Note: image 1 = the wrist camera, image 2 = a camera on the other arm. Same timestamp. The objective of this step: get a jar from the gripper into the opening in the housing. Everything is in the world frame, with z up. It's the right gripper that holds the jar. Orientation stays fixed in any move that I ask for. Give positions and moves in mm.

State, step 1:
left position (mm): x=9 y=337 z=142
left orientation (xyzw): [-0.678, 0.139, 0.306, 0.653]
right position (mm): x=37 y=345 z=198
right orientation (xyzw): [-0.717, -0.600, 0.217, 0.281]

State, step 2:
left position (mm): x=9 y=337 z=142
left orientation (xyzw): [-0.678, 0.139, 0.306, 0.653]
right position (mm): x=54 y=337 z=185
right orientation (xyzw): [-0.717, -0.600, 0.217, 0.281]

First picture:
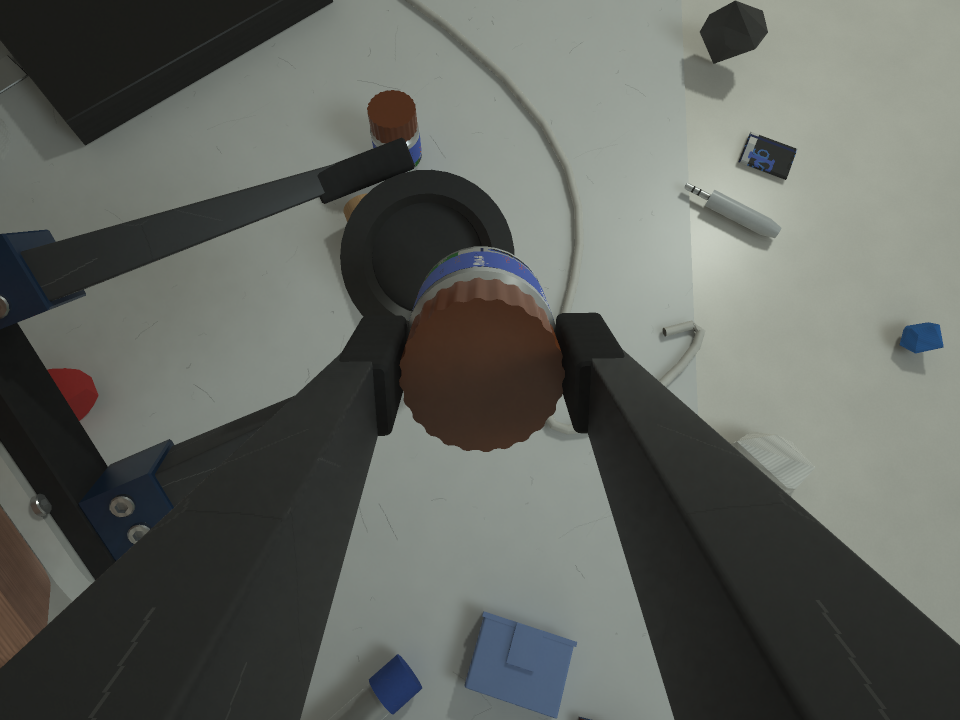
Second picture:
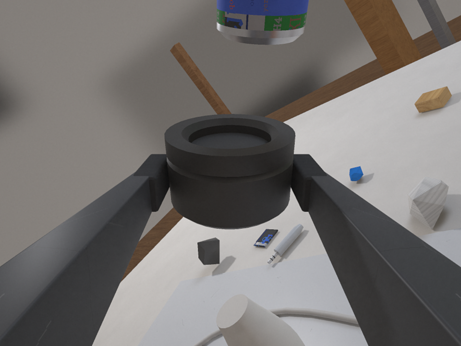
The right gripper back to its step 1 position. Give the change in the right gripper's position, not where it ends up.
x=-17 y=8 z=13
